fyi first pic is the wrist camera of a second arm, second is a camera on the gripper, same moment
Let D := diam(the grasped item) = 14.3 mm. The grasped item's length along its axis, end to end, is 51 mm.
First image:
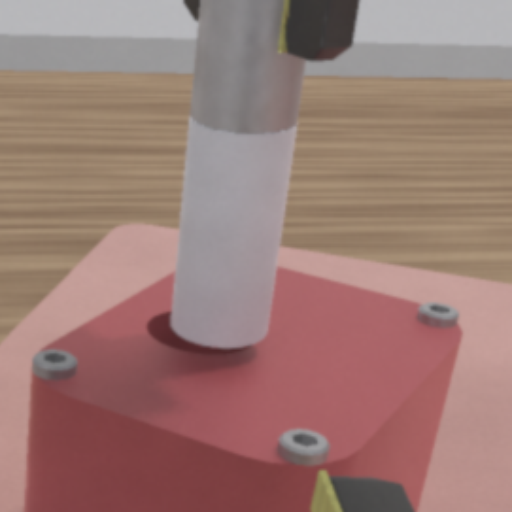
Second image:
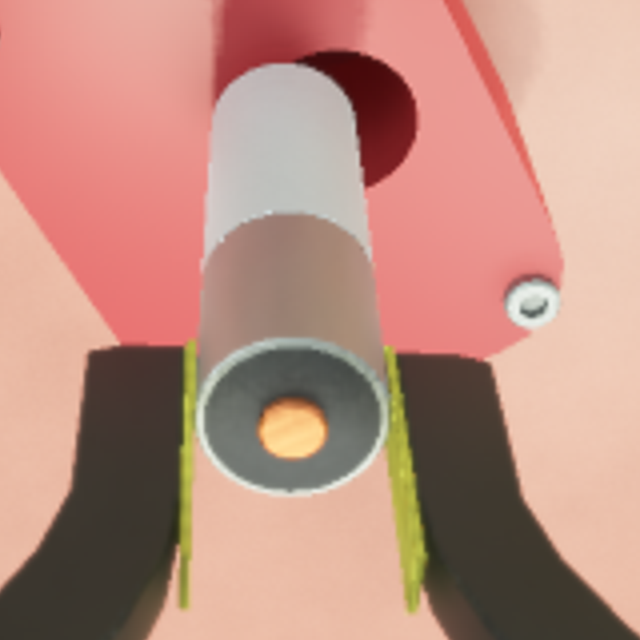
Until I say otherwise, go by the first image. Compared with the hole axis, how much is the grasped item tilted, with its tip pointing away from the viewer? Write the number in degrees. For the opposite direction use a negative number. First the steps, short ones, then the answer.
If it were straight, the grasped item would be seen about 67° from end-on
It's seen about 65° from end-on
Its back end leans 67 - 65 = 2° toward the viewer, so its tip points away from the viewer
Answer: +2
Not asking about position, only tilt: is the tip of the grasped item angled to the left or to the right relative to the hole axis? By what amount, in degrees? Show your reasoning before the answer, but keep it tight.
Tip at (218, 328)
30 mm back along its center line: (242, 125)
If it were straight, that would be at (247, 123)
The difference has a component of 4.7 px to the left
At about 7.48 px/mm, that's 4.7 / 7.48 = 0.6 mm
Its back end leans asin(0.6 / 30) = 1° that way, so its tip points to the right
Answer: right, 1 deg
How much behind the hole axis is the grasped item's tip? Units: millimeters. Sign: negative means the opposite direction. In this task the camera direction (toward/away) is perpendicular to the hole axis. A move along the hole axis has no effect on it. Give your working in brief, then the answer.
The first image: tip at (218, 328), hole at (201, 331)
The second image: tip at (283, 127), hole at (336, 124)
Let g be the gap along the axis, d the offset away from the first image's camera, and s the offset to the right in the first image
s ≈ 2.5 mm
In the first image it looks 0.8 mm out along the axis: 0.92 g + 0.39 d = 0.8
In the second image it looks -5.2 mm across the axis (right is positive): 0.67 d - 0.74 s = -5.2
Solving: g = 3.0 mm, d = -5.0 mm
Answer: -5.0
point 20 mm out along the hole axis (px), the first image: (217, 203)
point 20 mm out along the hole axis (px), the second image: (350, 225)
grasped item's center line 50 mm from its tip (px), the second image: (292, 422)
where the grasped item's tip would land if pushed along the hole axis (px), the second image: (282, 114)
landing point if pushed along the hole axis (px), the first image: (216, 346)
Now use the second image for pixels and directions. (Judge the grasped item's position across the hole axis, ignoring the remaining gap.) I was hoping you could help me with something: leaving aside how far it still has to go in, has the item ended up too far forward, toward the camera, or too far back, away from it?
forward
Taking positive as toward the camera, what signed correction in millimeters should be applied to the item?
-1.8 mm
